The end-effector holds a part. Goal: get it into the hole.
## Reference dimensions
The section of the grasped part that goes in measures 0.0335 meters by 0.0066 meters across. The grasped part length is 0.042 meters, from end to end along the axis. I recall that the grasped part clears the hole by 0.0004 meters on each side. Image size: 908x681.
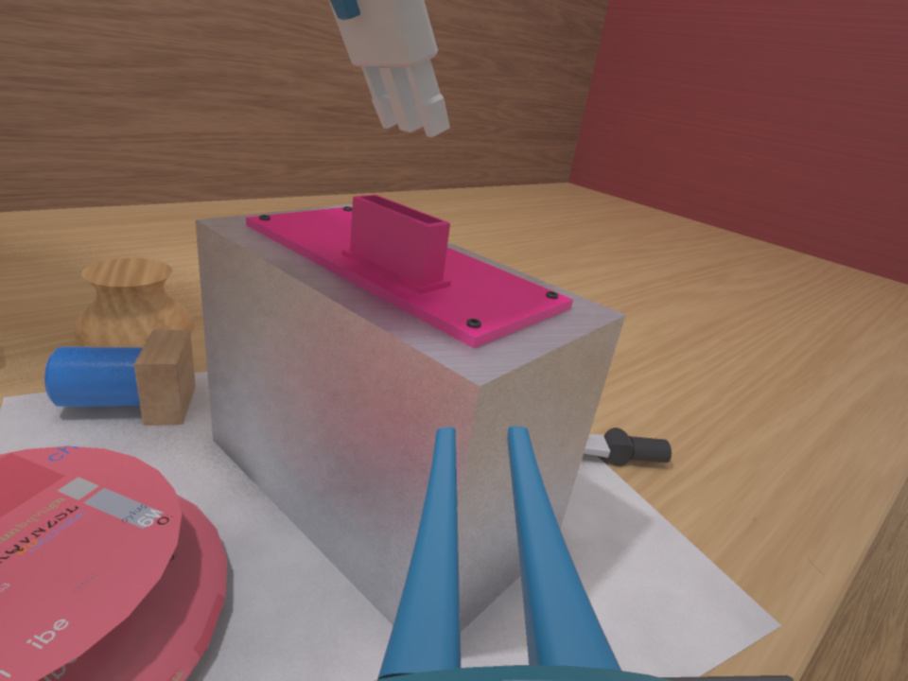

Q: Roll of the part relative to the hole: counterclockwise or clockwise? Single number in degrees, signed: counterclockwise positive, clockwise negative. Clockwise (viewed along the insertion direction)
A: -13
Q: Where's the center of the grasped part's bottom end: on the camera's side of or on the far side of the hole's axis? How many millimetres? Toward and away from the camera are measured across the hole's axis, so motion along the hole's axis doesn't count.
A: 6.6 mm to the camera's side
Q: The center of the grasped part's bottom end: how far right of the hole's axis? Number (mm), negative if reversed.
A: 2.2
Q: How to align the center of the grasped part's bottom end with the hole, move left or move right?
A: left
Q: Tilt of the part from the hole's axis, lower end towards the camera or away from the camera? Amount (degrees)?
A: 10 degrees away
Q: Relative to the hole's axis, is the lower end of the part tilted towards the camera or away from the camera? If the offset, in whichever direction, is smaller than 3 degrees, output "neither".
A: away
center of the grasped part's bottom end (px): (414, 127)
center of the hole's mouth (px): (399, 208)
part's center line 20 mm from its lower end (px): (391, 57)
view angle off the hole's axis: 76 degrees
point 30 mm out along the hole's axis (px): (408, 112)
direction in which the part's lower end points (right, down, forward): [0.28, 0.76, 0.59]
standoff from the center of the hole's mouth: 26.7 mm
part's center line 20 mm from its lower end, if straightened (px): (421, 53)
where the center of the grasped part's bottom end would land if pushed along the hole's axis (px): (406, 214)
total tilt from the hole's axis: 26 degrees
